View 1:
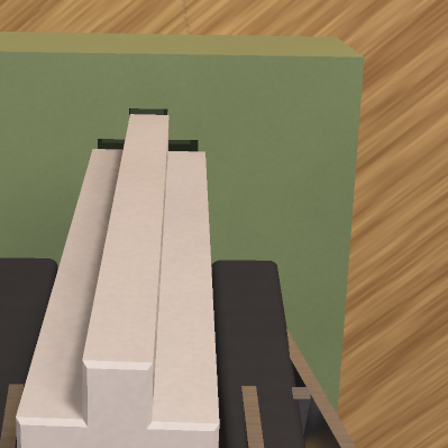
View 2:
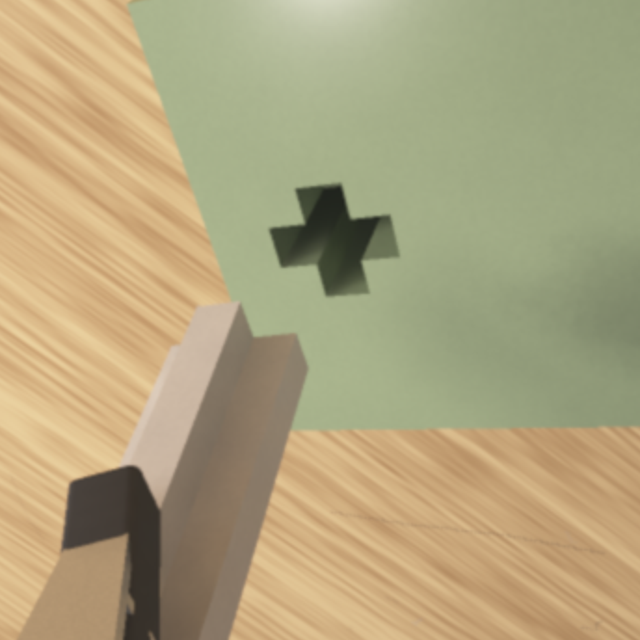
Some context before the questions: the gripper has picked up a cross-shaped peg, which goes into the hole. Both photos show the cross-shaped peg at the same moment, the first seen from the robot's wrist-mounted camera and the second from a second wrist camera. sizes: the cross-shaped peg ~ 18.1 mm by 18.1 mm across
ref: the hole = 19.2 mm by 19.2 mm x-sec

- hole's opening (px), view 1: [147, 157]
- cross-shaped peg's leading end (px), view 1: [148, 167]
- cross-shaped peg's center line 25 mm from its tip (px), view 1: [141, 231]
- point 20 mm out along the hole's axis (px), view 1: [148, 189]
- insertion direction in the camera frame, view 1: [-0.02, -0.26, 0.97]
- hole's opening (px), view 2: [333, 242]
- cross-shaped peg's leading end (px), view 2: [240, 354]
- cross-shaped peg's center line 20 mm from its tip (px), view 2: [202, 458]
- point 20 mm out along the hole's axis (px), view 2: [295, 320]
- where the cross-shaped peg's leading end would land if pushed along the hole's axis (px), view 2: [296, 246]
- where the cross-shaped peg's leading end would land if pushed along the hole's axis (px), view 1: [147, 127]
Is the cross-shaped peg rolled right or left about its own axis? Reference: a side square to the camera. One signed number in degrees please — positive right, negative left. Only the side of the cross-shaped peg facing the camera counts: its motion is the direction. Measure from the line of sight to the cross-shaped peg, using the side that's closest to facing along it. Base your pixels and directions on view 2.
-33
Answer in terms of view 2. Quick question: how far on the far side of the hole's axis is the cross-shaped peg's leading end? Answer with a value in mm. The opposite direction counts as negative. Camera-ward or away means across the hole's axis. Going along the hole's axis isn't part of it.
4
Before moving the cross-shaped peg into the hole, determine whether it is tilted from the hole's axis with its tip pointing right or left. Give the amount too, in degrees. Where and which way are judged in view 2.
left, 5°
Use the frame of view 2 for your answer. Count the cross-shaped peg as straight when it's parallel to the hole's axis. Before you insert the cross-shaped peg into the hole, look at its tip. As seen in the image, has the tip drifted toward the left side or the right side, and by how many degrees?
The left side, 5 degrees
